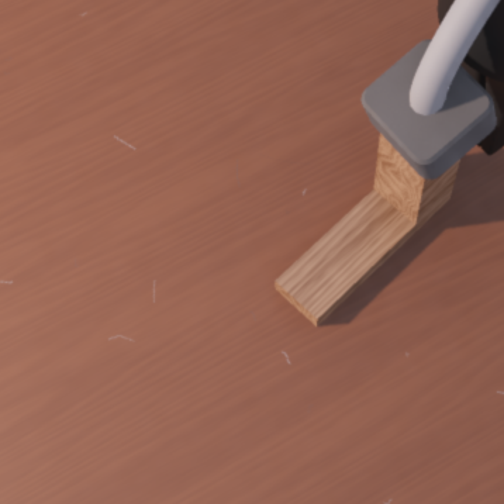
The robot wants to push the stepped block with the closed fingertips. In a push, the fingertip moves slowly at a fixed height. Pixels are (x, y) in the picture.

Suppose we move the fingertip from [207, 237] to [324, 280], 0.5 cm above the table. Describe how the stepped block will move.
It slides, and turns counterclockwise by about 25° (seen from above).

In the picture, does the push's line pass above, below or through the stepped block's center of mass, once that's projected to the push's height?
Below it

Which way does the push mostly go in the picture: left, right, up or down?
right
